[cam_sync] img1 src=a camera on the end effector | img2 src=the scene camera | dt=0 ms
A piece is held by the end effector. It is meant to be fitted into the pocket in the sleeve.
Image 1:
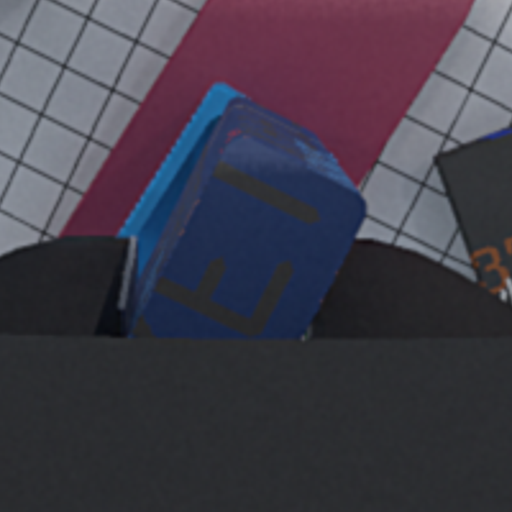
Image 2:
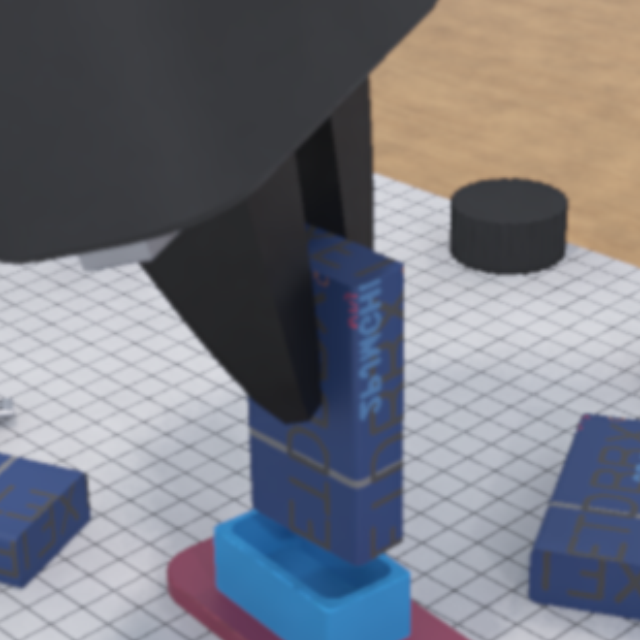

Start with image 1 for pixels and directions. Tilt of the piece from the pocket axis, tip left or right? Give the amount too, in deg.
0°
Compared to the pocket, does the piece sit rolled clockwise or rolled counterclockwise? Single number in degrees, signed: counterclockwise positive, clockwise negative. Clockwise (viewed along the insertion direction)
6
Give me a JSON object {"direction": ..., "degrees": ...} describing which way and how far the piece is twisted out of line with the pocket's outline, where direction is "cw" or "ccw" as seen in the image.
{"direction": "ccw", "degrees": 6}
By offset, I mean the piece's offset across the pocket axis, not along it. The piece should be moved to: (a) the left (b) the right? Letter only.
a
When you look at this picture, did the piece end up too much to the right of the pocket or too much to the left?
right
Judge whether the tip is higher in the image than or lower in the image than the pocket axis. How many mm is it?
higher, 4.8 mm
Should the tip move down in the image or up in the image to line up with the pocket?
down
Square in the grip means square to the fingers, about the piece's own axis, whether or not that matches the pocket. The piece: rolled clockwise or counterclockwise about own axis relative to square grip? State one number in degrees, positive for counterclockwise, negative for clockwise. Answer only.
-26
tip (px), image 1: (226, 216)
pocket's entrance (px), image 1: (206, 238)
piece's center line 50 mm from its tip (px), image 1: (224, 294)
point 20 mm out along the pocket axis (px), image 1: (203, 263)
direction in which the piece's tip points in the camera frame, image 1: [-0.03, -0.08, 1.00]
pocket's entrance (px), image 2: (309, 548)
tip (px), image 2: (326, 522)
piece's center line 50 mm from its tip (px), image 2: (322, 308)
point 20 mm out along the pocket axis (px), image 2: (308, 468)
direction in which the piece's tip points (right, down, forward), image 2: [0.05, 0.88, 0.48]
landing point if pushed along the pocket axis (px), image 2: (326, 560)
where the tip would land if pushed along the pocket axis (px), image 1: (226, 206)
